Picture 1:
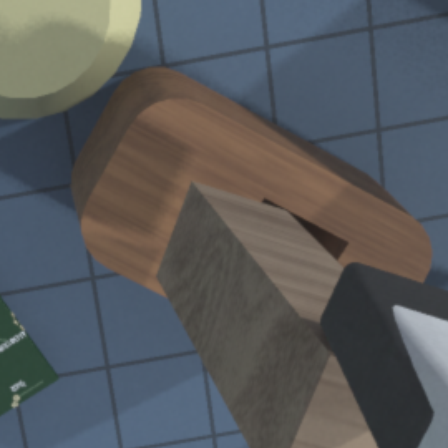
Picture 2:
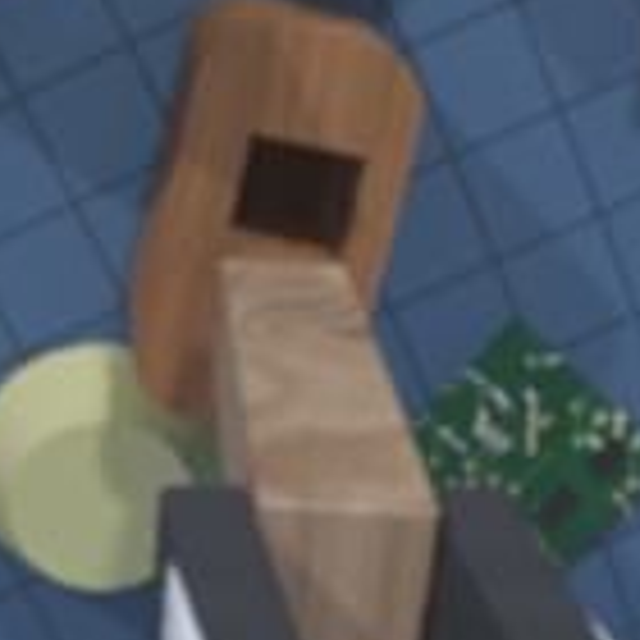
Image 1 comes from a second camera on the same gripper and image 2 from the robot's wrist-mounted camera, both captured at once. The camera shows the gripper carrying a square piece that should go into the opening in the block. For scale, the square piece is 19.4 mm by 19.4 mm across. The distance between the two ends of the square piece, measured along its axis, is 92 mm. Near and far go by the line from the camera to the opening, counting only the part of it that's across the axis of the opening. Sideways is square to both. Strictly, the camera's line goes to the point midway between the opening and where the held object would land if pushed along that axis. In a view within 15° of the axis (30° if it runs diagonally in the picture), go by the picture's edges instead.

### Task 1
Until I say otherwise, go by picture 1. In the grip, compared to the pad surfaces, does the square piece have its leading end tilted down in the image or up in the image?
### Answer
Down
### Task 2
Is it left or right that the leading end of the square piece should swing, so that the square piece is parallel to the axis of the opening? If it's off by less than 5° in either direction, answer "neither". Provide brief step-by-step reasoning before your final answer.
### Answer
Leading end at (220, 243)
50 mm back along its center line: (286, 330)
If it were straight, that would be at (272, 339)
The difference has a component of 16.1 px right
At about 6.49 px/mm, that's 16.1 / 6.49 = 2.5 mm
Its tail end leans asin(2.5 / 50) = 3° that way, so its leading end points left
Final answer: neither
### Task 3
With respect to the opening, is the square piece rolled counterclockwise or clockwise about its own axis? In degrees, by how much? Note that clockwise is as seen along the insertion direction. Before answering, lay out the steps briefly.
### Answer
Across its leading end, its midline runs from (203, 287) to (238, 197)
Matched to the opening, that would run from (195, 285) to (245, 200)
So it's rolled about 10° counterclockwise
Final answer: 10° counterclockwise
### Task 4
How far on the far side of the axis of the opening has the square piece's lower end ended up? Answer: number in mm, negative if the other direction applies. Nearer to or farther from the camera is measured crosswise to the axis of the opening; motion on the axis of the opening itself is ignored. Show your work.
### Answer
Picture 1: leading end at (220, 243), opening at (280, 262)
Picture 2: leading end at (278, 320), opening at (296, 203)
Let g be the gap along the axis, d the offset away from picture 1's camera, and s the offset to the right in picture 1
s ≈ -7.9 mm
In picture 1 it looks -9.2 mm out along the axis: 0.38 g + 0.93 d + 0.03 s = -9.2
In picture 2 it looks 15.7 mm out along the axis: 0.3 g - 0.36 d - 0.88 s = 15.7
Solving: g = 11.8 mm, d = -14.5 mm
Final answer: -14.5
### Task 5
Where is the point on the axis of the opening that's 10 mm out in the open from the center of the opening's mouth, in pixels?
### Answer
(290, 279)
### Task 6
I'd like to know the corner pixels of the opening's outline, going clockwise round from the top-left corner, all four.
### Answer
(264, 197), (349, 242), (295, 325), (212, 283)
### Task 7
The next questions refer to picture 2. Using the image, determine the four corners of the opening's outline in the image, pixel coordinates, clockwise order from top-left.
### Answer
(250, 131), (369, 158), (339, 272), (222, 248)
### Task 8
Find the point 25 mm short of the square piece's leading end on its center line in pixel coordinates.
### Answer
(291, 374)
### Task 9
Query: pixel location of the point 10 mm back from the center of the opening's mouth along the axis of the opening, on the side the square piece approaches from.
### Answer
(304, 220)
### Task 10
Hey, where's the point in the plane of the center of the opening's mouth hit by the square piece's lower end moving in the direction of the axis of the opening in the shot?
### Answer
(270, 296)
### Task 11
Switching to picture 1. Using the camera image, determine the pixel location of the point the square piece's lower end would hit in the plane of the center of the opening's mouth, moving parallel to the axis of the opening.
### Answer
(210, 225)
